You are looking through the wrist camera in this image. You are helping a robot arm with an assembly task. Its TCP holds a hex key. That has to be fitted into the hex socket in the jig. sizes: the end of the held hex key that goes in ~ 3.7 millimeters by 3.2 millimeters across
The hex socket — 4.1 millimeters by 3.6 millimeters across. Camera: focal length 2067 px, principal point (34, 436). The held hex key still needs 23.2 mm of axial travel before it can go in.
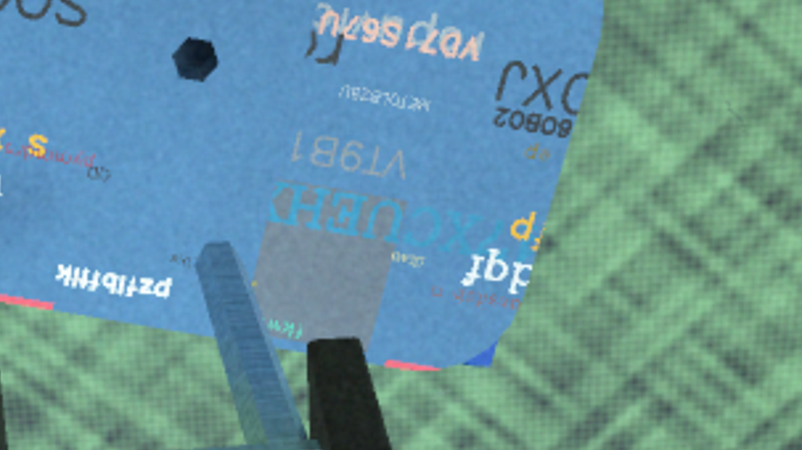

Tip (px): (218, 261)
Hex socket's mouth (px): (195, 59)
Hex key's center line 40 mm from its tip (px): (275, 437)
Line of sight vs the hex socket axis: 15°
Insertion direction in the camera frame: [0.01, -0.43, 0.90]
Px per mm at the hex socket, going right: 11.8
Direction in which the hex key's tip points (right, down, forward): [0.00, -0.34, 0.94]
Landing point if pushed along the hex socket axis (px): (200, 167)
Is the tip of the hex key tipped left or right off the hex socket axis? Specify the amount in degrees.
Left, 2°
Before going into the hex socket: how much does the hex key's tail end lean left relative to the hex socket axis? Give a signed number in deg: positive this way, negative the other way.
-2
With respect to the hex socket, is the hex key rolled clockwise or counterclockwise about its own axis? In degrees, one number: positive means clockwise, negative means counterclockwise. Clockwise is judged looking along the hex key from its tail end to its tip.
-15
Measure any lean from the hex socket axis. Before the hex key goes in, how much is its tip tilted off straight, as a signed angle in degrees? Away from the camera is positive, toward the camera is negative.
+5°
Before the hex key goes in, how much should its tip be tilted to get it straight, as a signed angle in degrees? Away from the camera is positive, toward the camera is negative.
-5°
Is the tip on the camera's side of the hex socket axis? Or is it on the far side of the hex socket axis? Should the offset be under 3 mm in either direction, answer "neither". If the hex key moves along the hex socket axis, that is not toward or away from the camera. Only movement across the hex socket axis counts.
Far side
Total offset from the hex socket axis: 10 mm
